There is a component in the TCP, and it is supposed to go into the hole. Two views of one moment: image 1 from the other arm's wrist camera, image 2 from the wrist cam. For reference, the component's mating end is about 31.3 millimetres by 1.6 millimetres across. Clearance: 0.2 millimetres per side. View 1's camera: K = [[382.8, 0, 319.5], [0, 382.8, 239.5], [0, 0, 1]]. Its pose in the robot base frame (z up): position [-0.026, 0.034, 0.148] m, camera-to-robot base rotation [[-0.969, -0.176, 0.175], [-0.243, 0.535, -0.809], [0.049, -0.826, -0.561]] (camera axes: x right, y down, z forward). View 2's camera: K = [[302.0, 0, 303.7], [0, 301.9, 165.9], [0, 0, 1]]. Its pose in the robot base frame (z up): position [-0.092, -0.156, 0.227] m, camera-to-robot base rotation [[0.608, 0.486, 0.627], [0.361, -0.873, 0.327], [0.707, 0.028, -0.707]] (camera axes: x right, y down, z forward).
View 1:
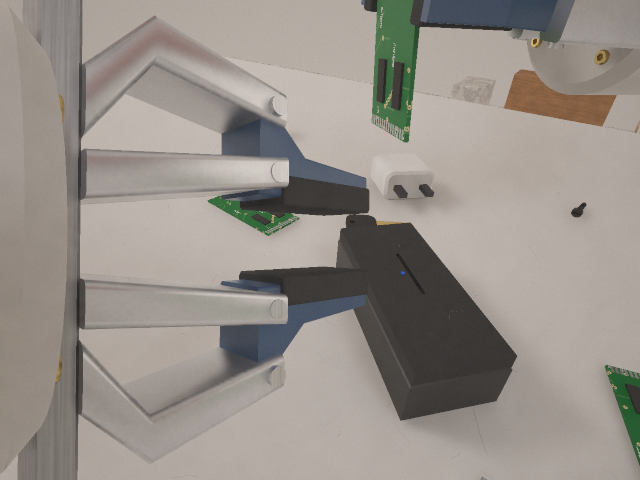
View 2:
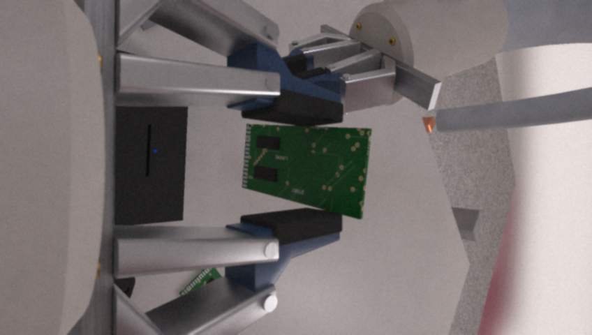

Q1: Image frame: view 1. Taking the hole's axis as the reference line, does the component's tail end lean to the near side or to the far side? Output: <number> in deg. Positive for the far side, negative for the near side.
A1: 3
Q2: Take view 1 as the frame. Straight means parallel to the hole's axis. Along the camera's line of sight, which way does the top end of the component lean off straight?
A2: Away from the camera
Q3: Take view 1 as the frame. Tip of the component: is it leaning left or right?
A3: Right.
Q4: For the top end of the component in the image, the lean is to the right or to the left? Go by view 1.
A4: left
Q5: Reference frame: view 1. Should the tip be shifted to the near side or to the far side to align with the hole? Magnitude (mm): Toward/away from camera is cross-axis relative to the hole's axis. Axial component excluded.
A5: far side, 9 mm
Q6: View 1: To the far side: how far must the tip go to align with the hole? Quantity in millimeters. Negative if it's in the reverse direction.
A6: 9
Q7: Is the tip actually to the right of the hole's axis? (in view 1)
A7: no
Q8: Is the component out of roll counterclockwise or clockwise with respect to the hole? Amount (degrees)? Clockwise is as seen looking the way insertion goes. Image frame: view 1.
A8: counterclockwise, 1 degree
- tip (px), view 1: (388, 131)
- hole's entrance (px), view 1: (409, 272)
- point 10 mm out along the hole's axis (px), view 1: (413, 256)
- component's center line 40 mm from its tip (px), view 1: (396, 10)
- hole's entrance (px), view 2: (148, 150)
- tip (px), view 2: (245, 156)
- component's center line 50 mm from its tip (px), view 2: (324, 168)
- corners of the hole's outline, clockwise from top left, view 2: (147, 124), (151, 124), (149, 176), (145, 176)
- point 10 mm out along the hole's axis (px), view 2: (154, 150)
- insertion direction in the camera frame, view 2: [-0.71, -0.03, 0.71]
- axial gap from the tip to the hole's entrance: 71 mm
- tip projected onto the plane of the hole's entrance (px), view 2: (184, 155)
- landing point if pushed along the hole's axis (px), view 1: (366, 274)
